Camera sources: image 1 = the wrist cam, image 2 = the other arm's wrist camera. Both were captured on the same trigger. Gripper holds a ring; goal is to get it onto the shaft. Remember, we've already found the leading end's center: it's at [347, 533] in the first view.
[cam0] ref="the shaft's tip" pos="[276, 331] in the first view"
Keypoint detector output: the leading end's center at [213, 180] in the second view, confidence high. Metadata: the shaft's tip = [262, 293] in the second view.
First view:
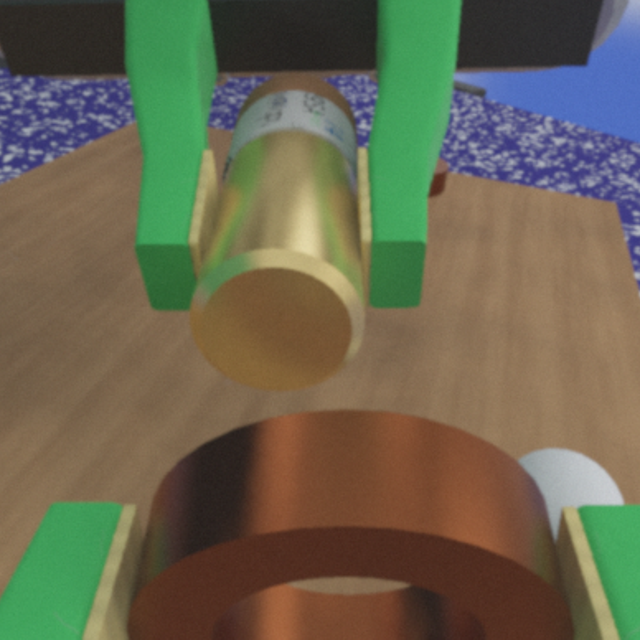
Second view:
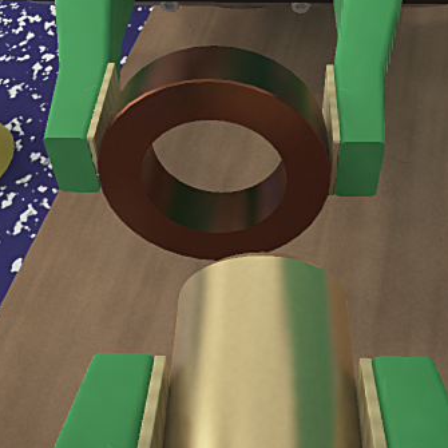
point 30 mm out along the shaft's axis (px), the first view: [256, 529]
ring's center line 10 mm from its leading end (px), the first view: [348, 636]
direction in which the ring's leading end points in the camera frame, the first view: [0.02, -0.62, 0.78]
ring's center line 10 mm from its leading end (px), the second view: [218, 144]
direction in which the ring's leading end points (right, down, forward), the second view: [-0.03, 0.56, -0.83]
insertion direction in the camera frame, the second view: [-0.02, 0.69, -0.73]
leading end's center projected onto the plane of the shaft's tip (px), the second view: [203, 316]
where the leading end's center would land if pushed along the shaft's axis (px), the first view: [344, 370]
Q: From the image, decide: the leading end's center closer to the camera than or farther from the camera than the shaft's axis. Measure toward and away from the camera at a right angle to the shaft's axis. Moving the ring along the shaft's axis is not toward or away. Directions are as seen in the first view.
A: farther
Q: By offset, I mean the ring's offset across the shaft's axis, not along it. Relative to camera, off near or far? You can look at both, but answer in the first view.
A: Far
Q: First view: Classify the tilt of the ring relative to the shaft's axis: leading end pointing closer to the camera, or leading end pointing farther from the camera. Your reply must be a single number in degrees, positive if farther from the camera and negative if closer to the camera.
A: -9
